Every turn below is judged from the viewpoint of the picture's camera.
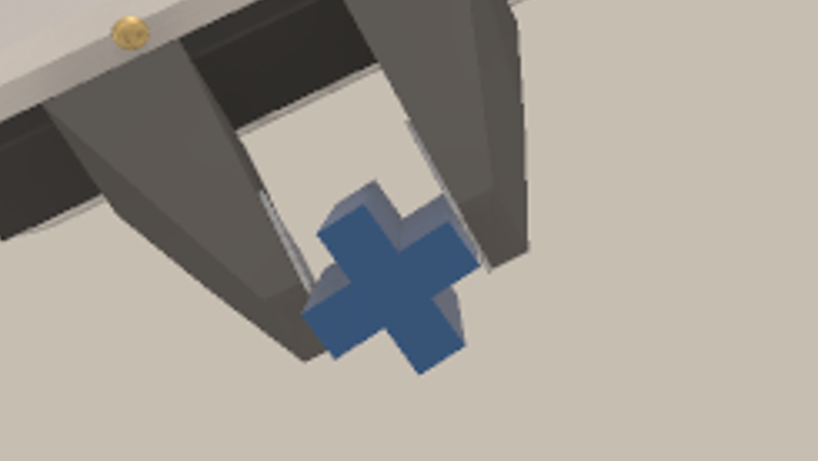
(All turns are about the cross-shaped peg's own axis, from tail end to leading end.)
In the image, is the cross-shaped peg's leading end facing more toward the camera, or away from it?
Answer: toward

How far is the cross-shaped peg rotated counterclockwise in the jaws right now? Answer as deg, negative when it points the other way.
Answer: +6
